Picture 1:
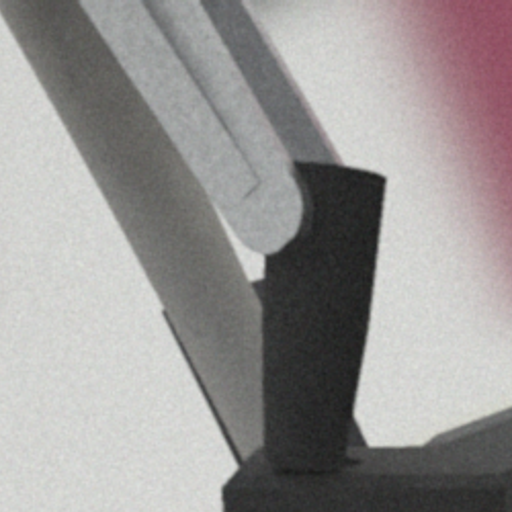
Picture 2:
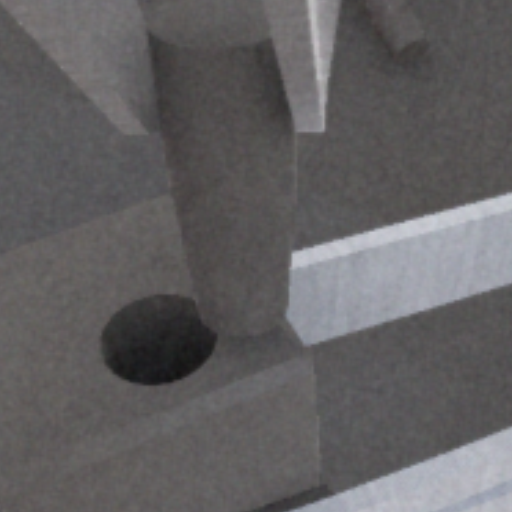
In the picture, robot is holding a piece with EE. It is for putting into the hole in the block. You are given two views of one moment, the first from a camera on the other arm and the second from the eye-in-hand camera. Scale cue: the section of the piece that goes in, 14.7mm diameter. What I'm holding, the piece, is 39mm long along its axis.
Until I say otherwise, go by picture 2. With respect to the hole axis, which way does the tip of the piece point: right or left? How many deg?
Left, 3°
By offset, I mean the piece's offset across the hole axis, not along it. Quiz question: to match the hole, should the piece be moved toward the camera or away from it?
Toward it
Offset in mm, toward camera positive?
-1 mm
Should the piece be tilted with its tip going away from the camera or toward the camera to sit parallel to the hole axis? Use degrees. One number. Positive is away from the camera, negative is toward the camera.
+6
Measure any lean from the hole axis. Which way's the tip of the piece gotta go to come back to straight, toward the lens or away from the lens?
Away
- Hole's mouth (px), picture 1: (315, 462)
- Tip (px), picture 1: (304, 462)
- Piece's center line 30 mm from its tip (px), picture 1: (322, 241)
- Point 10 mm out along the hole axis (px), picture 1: (314, 396)
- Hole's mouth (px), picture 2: (158, 337)
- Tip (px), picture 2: (243, 306)
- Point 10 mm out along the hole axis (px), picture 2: (144, 281)
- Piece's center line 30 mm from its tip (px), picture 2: (227, 91)
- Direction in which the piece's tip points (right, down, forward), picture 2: [-0.02, 0.77, 0.63]
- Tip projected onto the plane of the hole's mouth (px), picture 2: (244, 313)
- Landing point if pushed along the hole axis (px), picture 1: (304, 471)
